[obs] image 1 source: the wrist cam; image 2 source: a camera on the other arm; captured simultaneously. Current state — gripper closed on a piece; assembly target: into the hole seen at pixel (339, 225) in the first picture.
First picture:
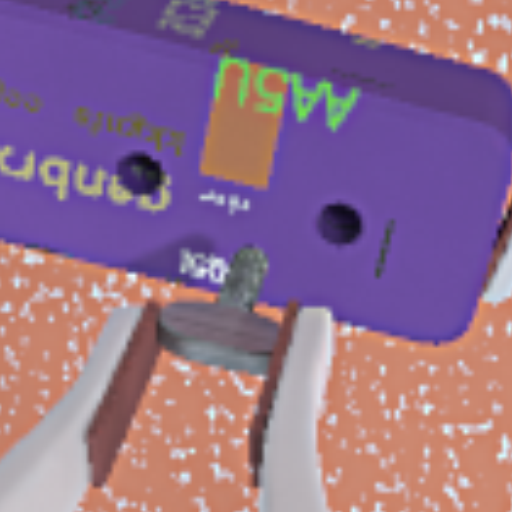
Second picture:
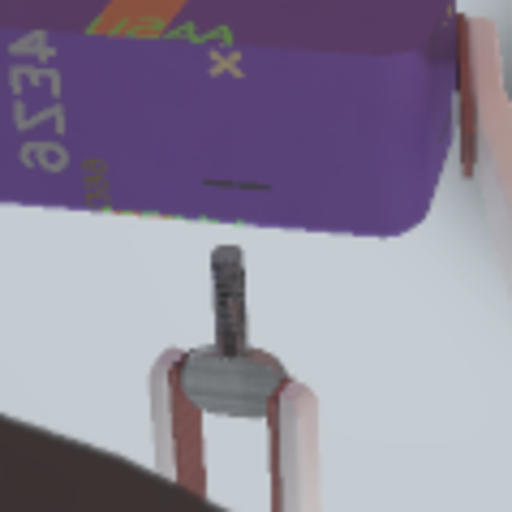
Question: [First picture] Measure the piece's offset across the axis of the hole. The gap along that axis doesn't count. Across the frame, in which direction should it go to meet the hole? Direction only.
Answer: right
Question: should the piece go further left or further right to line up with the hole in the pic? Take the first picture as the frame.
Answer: further right
